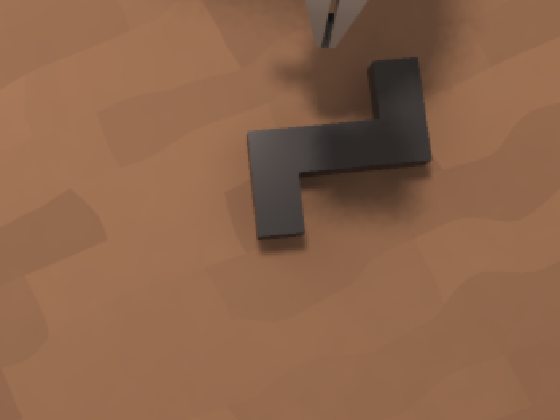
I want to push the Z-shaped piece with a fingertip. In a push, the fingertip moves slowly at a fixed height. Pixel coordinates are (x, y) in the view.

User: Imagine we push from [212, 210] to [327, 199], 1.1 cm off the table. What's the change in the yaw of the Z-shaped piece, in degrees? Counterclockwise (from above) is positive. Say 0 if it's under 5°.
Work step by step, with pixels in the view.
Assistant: In the view, it goes mostly right.
The center of mass is at [337, 148].
The push's line passes below the center of mass.
Pushing right, below the center of mass, turns it counterclockwise.
Answer: 17
